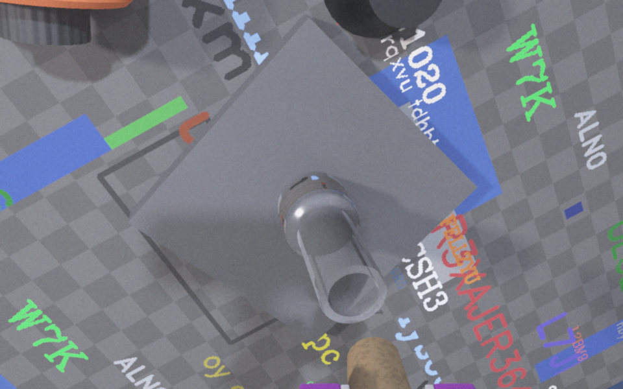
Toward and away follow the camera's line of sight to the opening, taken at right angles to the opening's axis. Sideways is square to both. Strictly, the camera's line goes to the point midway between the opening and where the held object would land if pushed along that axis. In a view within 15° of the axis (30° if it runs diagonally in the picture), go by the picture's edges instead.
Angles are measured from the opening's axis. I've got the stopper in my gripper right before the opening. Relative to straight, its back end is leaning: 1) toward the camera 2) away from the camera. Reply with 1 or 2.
1
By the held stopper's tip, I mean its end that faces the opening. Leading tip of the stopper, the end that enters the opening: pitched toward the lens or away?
Away
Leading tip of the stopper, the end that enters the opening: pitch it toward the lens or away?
Toward the lens
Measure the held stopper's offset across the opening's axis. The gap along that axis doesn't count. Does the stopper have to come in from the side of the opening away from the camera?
No
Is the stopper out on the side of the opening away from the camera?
No
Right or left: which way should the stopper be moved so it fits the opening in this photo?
right
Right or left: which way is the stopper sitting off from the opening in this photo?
left
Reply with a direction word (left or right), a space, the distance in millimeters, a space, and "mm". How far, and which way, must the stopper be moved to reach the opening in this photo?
right 2.2 mm
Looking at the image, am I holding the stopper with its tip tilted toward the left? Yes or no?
No
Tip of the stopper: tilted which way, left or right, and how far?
8° to the right
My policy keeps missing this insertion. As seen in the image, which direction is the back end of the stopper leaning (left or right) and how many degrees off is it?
Left, 8 degrees
